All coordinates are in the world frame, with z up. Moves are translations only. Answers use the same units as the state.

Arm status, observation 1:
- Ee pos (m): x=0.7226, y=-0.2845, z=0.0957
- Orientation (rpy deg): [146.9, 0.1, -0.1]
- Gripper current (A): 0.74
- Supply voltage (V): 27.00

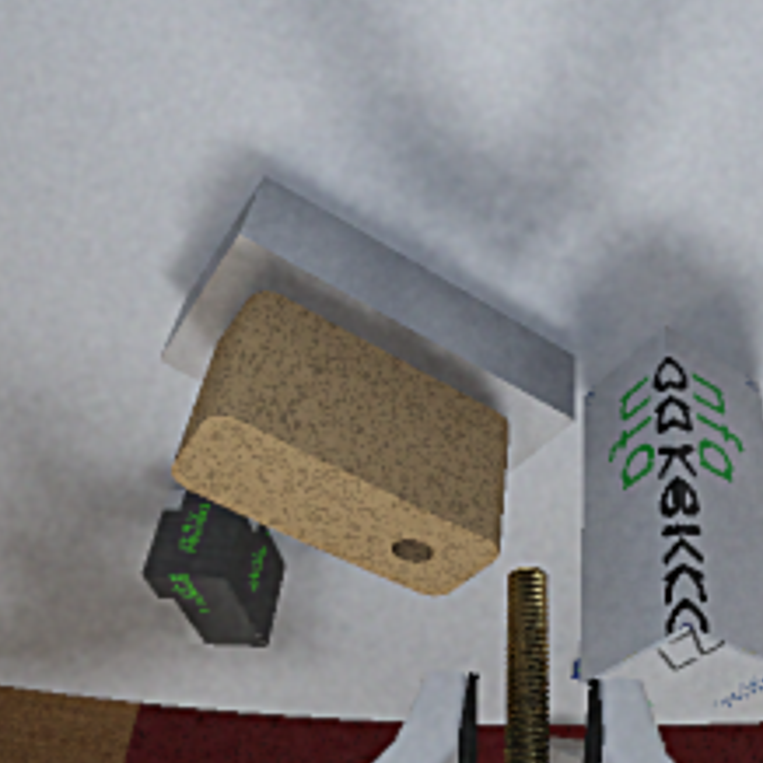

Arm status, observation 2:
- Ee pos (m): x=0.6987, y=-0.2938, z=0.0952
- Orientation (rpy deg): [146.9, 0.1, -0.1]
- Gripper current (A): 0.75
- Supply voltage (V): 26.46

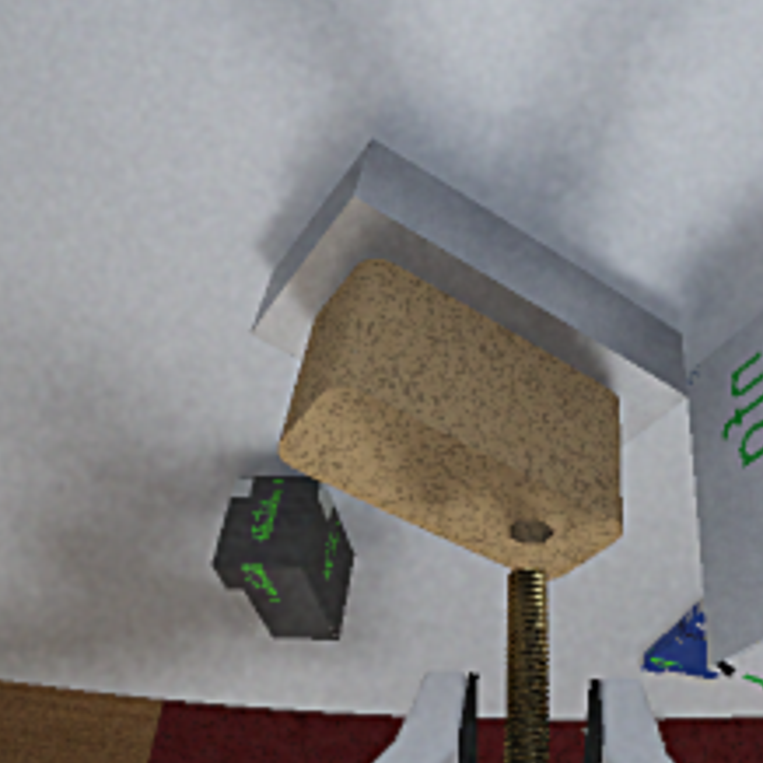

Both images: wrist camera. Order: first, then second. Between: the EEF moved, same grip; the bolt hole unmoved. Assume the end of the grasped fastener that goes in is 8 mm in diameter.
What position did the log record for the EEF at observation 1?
x=0.7226, y=-0.2845, z=0.0957

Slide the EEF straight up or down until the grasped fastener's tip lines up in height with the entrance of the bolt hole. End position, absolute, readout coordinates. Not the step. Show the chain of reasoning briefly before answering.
Now at x=0.6987, y=-0.2938, z=0.0952
Move by x=0.0000, y=0.0000, z=-0.0085
x: 0.6987 + 0.0000 = 0.6987
y: -0.2938 + 0.0000 = -0.2938
z: 0.0952 - 0.0085 = 0.0867
Answer: x=0.6987, y=-0.2938, z=0.0867

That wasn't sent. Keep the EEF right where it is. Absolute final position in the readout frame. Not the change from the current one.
x=0.6987, y=-0.2938, z=0.0952
